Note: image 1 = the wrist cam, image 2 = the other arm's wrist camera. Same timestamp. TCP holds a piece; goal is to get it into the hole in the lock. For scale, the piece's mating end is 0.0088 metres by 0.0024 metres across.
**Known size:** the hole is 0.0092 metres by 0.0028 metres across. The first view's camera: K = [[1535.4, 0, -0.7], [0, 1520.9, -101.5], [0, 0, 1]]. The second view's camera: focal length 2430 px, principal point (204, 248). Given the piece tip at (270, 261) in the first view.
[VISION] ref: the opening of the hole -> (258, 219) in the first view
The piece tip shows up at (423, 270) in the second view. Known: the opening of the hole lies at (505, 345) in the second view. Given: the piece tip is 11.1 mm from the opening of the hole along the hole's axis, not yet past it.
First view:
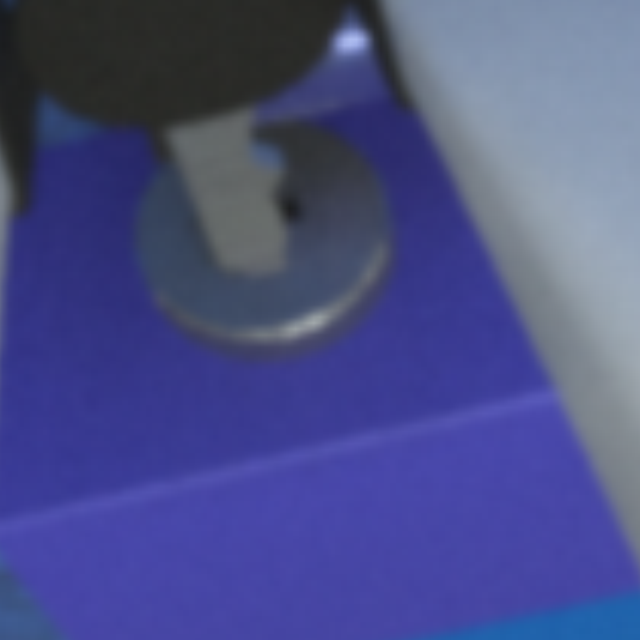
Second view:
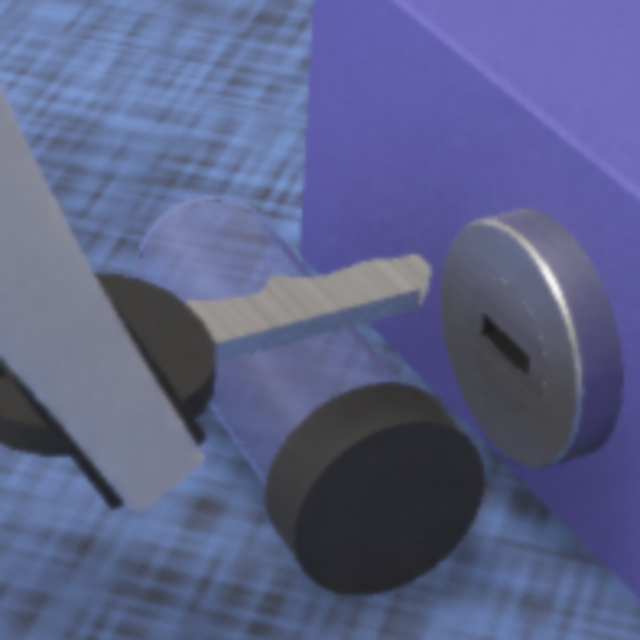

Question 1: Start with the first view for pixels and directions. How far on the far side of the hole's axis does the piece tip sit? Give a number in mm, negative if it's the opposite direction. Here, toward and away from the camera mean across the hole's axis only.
-12.2
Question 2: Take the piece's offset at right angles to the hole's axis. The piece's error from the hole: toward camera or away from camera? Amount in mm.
Toward camera, 12.2 mm.
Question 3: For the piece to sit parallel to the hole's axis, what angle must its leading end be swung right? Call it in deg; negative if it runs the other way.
0
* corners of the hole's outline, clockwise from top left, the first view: (213, 219), (297, 197), (303, 219), (219, 241)
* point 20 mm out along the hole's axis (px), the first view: (219, 111)
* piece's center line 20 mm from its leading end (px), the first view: (227, 144)
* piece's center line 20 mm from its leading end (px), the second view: (251, 315)
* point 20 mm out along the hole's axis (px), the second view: (343, 390)
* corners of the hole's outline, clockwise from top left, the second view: (483, 312), (530, 356), (528, 378), (481, 333)
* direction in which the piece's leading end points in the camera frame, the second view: [0.89, -0.22, 0.39]
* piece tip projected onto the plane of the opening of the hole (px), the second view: (513, 246)
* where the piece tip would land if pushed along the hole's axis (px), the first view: (290, 317)
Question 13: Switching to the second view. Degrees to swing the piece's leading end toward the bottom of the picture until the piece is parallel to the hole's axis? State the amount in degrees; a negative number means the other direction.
0
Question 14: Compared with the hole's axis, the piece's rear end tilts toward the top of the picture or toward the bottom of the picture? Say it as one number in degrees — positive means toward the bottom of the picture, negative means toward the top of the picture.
0
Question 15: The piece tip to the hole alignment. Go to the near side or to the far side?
far side
